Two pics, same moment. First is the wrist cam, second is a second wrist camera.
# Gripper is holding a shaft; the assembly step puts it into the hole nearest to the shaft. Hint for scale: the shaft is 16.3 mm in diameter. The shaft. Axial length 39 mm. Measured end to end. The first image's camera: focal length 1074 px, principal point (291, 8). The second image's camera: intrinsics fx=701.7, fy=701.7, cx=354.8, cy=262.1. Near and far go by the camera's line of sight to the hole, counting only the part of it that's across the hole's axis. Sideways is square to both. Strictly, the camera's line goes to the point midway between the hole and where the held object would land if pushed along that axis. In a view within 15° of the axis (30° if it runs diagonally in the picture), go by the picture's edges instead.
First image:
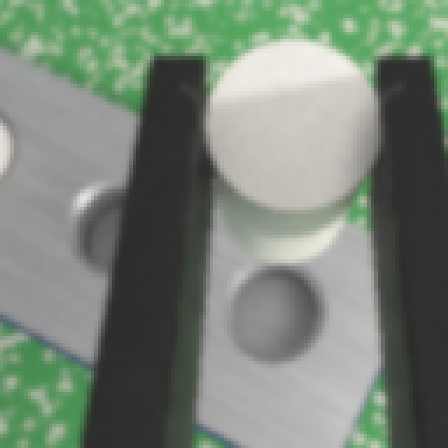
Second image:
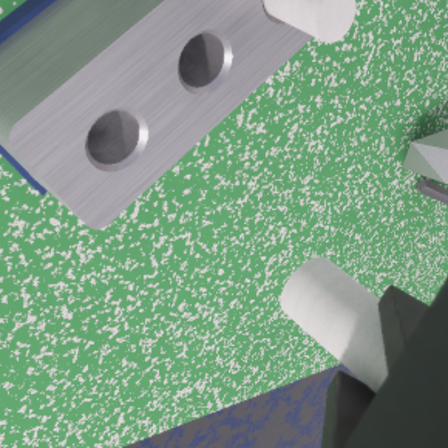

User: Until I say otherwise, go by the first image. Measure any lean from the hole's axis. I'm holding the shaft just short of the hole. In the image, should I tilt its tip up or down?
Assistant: Down

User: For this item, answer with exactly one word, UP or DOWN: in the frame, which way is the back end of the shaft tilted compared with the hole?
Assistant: DOWN

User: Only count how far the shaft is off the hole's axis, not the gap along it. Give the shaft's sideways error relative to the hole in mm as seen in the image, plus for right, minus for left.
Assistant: +2 mm

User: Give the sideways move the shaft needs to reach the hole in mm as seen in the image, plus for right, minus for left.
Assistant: -2 mm

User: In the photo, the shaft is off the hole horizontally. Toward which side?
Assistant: The right side

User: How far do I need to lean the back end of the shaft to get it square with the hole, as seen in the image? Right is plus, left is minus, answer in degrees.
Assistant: -2°

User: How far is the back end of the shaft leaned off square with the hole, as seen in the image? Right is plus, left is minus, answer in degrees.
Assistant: 2°

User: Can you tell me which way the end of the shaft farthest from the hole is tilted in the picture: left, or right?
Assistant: Right

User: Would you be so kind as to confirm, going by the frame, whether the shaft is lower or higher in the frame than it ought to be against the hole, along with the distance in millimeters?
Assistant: Higher, 5 mm

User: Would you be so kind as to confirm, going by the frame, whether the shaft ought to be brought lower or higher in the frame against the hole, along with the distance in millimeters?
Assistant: Lower, 5 mm
